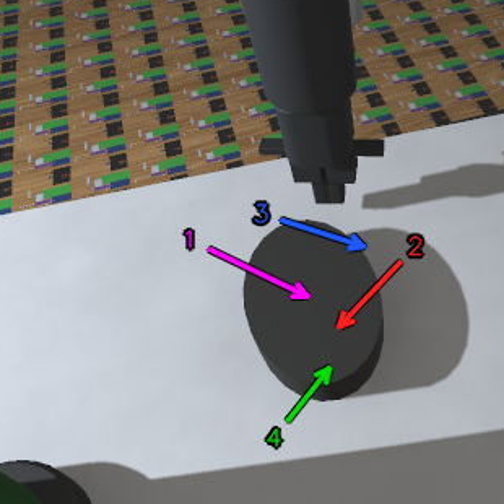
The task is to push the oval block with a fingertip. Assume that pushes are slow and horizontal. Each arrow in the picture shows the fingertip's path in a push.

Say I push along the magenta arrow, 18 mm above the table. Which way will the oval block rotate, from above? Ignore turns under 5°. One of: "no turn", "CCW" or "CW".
no turn
